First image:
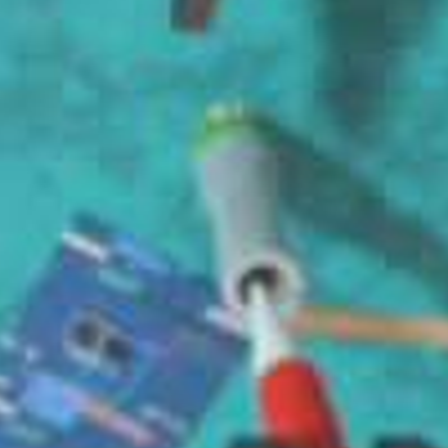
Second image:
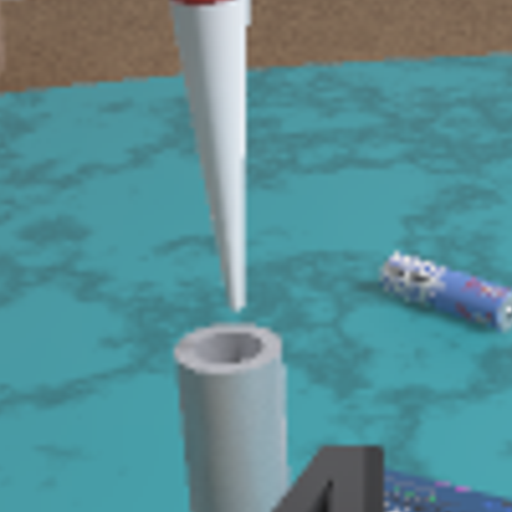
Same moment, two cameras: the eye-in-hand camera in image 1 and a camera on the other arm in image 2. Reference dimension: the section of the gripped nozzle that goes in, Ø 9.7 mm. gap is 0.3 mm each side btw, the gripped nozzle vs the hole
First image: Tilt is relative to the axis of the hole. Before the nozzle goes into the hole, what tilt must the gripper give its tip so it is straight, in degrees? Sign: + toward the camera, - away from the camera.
+5°
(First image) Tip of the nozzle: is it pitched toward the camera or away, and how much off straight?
Away, 5°
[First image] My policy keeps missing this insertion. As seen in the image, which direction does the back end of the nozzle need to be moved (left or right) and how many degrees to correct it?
Left, 2 degrees
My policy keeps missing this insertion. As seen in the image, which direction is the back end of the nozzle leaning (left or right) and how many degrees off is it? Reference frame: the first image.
Right, 2 degrees
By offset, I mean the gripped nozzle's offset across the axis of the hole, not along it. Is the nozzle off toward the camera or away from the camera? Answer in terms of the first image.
toward the camera
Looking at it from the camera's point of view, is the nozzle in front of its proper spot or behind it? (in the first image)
front
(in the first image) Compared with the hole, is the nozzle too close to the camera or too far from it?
Too close
